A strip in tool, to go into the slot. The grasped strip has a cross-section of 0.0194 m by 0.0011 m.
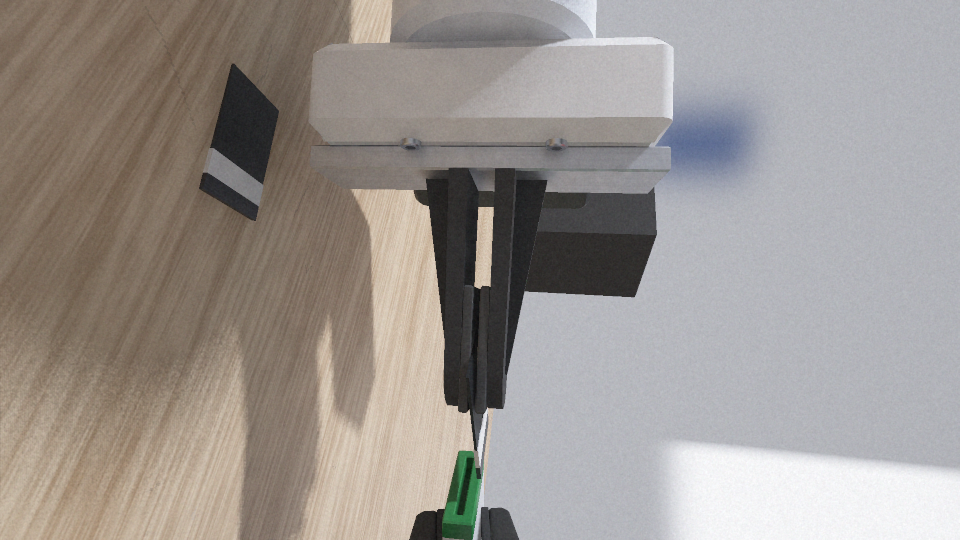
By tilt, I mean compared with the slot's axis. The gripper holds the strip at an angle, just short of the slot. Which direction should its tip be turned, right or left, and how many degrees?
Left, 4 degrees

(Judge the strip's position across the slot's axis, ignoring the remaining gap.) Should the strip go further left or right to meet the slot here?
left

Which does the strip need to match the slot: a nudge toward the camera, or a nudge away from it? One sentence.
It needs a nudge toward the camera.

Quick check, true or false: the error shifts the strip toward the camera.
False

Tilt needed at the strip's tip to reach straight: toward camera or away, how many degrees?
Toward, 9°

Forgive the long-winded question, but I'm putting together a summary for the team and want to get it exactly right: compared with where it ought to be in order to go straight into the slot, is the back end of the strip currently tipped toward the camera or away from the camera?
Toward
